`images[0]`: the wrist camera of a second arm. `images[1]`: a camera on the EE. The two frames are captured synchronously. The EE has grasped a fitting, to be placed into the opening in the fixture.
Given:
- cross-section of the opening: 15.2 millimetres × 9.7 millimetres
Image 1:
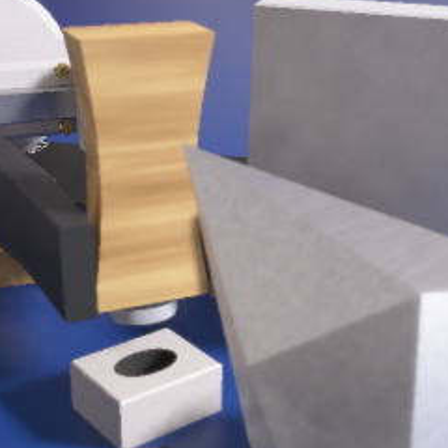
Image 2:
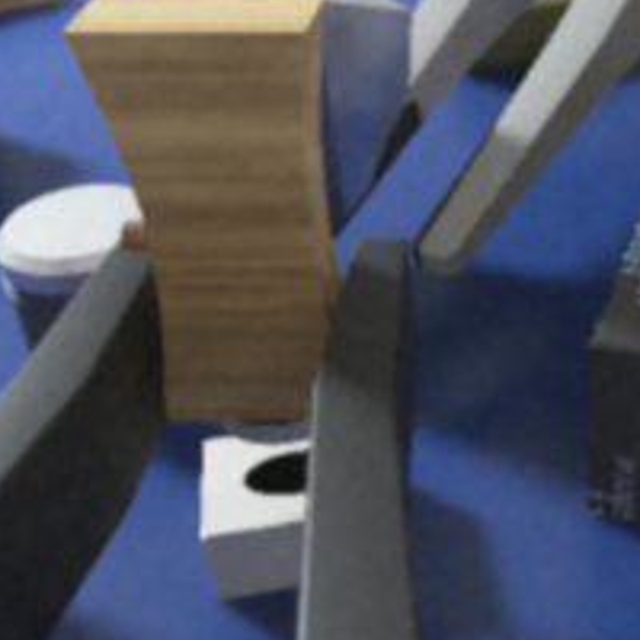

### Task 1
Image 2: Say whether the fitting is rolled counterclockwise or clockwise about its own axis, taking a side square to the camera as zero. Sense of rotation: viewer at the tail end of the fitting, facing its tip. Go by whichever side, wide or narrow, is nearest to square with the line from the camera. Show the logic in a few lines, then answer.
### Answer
Across its tip, its midline runs from (228,424) to (329,424)
Square to the camera, that would run from (226,435) to (329,414)
So it's rolled about 19° clockwise
Answer: Clockwise

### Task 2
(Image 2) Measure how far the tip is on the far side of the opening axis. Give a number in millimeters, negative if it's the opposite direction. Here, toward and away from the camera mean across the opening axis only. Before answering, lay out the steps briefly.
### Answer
Image 2: tip at (278,424), opening at (297,471)
Image 1: tip at (144,314), opening at (145,362)
Let g be the gap along the axis, d the offset away from image 2's camera, and s the offset to the right in image 2
s ≈ -1.2 mm
In image 2 it looks 6.8 mm out along the axis: 0.75 g + 0.66 d = 6.8
In image 1 it looks 10.2 mm out along the axis: 0.85 g - 0.41 d - 0.32 s = 10.2
Solving: g = 10.7 mm, d = -1.8 mm
Answer: -1.8

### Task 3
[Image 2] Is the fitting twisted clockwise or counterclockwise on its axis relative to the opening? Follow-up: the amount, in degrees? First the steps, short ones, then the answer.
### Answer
Across its tip, its midline runs from (228,424) to (329,424)
Matched to the opening, that would run from (226,432) to (330,416)
So it's rolled about 14° clockwise
Answer: Clockwise, 14°

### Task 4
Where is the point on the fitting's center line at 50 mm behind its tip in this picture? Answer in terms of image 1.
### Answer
(139,74)

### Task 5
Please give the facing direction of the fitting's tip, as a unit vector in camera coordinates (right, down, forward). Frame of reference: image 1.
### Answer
[-0.03, 0.87, 0.50]

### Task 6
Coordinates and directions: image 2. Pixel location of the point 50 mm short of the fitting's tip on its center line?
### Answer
(211,79)

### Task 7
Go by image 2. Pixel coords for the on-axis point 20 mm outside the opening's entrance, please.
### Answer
(276,360)

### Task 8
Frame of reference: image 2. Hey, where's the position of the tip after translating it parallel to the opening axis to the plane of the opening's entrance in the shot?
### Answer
(290,482)

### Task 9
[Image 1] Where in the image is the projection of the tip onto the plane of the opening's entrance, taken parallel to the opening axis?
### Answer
(145,357)
